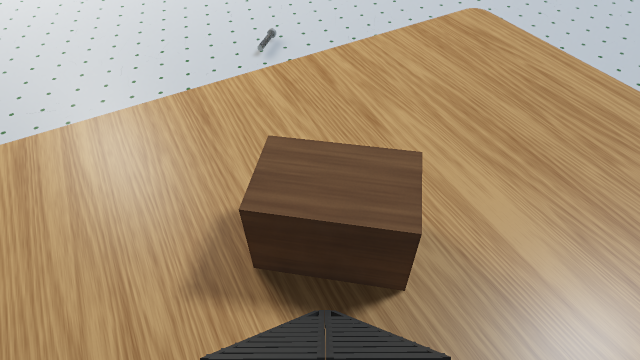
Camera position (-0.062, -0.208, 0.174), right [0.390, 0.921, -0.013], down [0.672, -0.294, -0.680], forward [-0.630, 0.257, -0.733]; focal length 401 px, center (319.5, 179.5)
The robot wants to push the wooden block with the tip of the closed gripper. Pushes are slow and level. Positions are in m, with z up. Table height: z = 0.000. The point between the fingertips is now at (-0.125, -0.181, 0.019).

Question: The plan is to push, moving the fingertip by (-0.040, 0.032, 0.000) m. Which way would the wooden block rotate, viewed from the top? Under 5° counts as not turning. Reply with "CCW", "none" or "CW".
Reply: CCW

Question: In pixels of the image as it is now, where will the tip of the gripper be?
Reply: (353, 218)

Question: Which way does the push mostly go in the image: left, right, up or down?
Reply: up

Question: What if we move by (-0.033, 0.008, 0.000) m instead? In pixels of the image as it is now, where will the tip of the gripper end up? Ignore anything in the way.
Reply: (310, 246)

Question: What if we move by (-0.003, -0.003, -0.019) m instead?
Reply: (315, 331)
